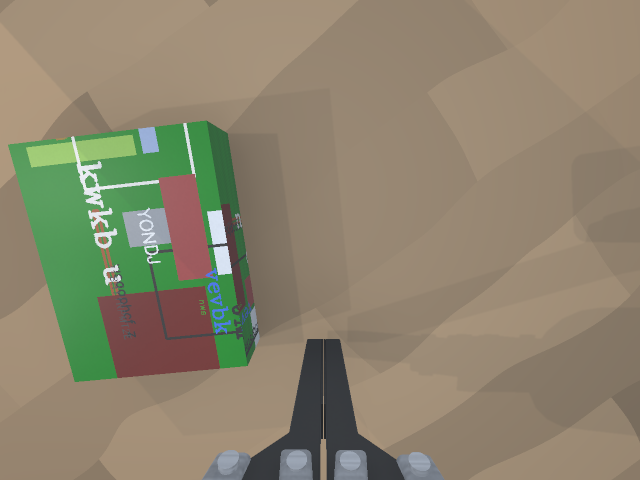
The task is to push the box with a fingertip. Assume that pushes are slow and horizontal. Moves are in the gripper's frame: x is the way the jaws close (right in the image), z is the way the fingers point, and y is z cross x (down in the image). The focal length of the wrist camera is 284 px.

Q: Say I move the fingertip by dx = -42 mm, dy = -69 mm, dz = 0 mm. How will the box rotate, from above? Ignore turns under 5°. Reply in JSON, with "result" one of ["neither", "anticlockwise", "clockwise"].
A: {"result": "anticlockwise"}

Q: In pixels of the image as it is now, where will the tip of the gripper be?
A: (214, 186)

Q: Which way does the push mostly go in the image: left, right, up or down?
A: up
